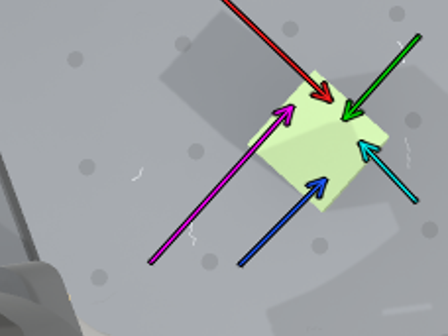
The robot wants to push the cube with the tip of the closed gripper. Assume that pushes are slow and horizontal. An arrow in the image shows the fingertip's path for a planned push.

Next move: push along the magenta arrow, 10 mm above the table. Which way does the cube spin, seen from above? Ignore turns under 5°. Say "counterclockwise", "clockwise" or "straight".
clockwise
